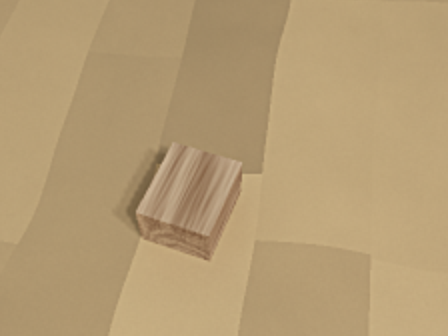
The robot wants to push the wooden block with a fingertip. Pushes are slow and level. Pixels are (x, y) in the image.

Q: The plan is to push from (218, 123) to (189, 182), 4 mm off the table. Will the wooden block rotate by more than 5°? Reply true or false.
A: true
